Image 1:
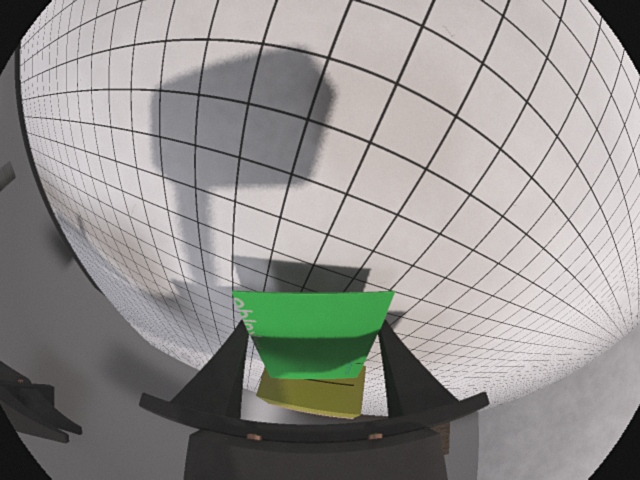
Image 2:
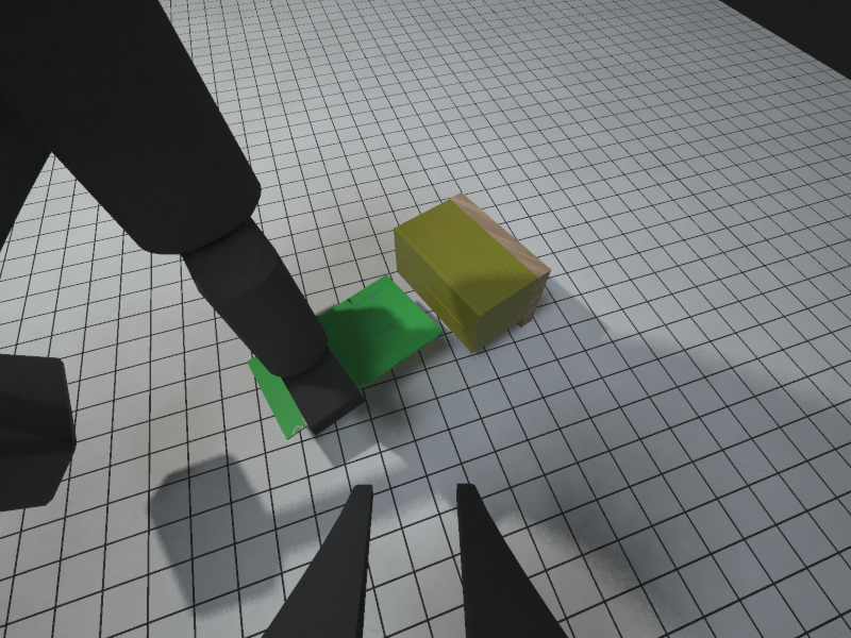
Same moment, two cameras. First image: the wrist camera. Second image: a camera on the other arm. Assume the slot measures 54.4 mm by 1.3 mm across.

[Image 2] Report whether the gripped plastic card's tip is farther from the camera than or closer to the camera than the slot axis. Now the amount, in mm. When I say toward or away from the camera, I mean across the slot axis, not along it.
1.0 mm closer
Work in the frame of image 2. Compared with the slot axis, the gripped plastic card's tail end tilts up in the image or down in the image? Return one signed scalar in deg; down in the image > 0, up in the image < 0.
2
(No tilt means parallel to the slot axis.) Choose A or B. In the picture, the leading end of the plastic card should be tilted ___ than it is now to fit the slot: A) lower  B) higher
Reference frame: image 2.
A
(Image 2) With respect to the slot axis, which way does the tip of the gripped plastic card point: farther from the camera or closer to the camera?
closer
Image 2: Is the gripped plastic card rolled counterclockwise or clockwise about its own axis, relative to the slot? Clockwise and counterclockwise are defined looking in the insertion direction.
counterclockwise
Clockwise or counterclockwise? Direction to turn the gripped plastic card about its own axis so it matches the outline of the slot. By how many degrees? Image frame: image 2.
11° clockwise
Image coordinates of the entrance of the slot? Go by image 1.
x=313, y=380
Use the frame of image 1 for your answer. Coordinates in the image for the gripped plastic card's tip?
x=313, y=378
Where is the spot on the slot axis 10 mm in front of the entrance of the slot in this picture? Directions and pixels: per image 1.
x=313, y=376
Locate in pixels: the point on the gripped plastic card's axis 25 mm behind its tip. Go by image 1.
x=313, y=364
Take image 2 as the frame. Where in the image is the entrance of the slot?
x=431, y=293
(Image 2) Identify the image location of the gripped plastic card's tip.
x=413, y=301
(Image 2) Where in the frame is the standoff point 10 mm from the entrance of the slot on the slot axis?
x=416, y=302
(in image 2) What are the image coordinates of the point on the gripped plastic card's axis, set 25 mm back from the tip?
x=373, y=327
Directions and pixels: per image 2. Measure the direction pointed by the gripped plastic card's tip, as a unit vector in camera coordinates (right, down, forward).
[0.80, -0.54, 0.25]
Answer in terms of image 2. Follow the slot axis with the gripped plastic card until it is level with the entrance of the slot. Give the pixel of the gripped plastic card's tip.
x=431, y=290
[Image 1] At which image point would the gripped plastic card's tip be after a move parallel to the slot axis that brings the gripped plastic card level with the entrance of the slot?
x=314, y=382
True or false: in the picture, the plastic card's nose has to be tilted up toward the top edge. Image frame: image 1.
True
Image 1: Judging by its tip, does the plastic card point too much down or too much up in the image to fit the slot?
down
